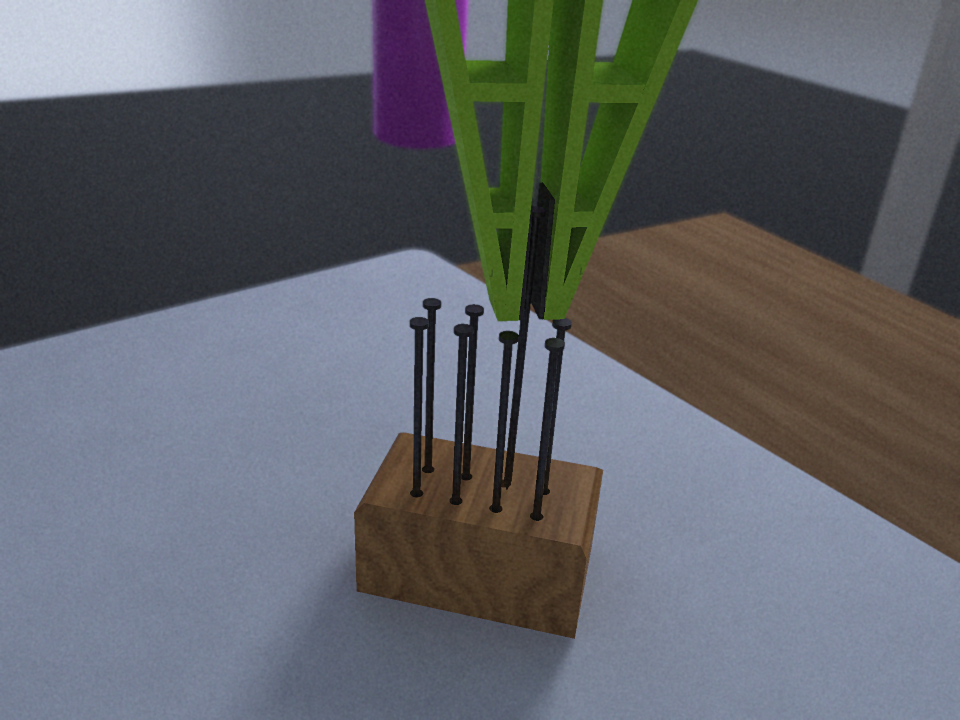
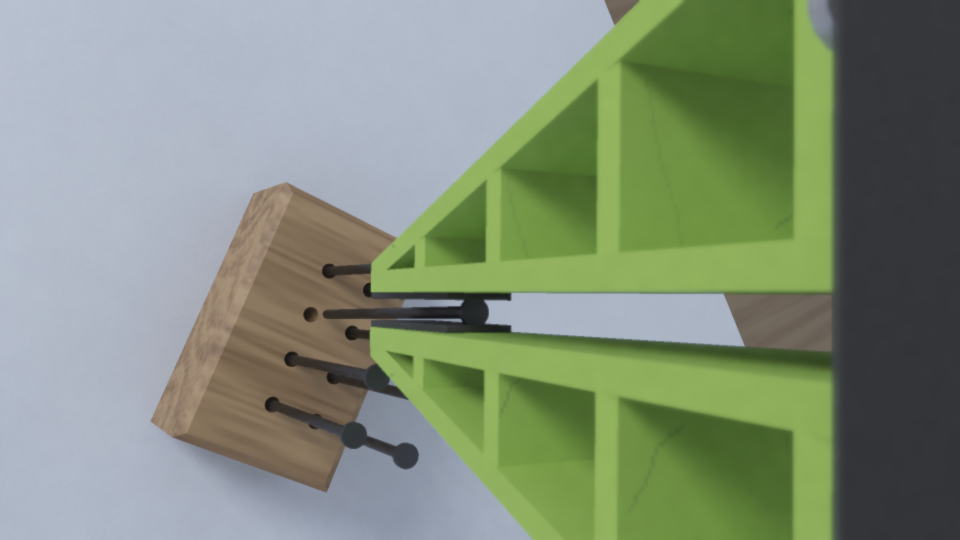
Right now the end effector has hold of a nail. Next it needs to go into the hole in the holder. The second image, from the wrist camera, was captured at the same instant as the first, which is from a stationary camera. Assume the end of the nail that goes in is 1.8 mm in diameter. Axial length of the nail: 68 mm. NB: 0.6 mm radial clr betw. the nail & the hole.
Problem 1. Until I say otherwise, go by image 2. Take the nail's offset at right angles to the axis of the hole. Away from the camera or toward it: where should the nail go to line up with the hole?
Toward it
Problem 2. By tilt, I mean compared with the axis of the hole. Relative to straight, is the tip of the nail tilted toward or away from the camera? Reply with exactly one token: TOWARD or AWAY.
AWAY
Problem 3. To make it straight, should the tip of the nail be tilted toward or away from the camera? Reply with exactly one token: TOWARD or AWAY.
TOWARD
